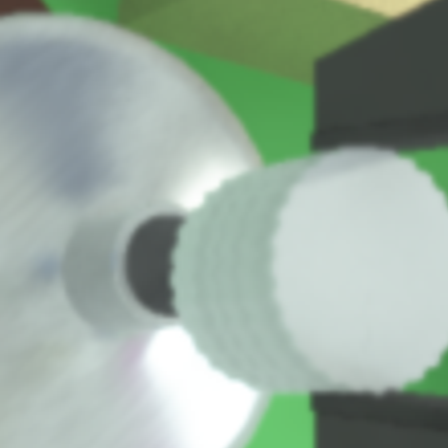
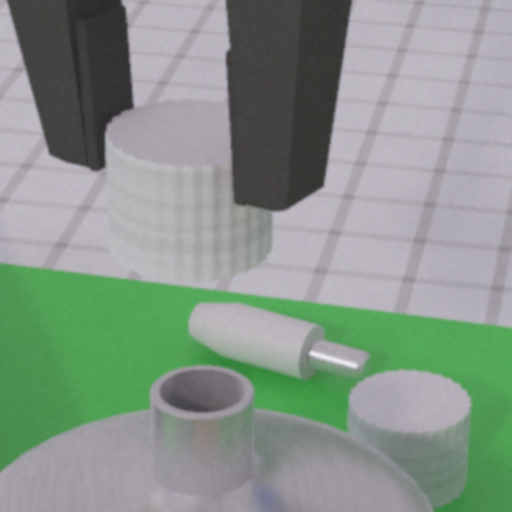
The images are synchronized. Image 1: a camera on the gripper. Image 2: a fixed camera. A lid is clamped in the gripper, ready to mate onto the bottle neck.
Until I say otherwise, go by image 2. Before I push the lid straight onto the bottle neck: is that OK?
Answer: No. Move the lid 1 mm right and 3 mm to the near side. Then guide it straight on.
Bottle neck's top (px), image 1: [169, 265]
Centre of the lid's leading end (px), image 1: [265, 280]
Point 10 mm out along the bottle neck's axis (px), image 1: [223, 257]
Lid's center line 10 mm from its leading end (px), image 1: [334, 273]
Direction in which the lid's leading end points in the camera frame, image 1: [-0.49, 0.07, 0.87]
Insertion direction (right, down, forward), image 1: [-0.49, 0.07, 0.87]
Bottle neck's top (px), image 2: [202, 390]
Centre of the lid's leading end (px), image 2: [190, 244]
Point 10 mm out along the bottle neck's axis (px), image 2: [202, 321]
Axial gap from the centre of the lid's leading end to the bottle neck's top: 19 mm
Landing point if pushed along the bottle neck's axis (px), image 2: [191, 379]
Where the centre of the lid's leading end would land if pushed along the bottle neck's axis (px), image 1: [157, 292]
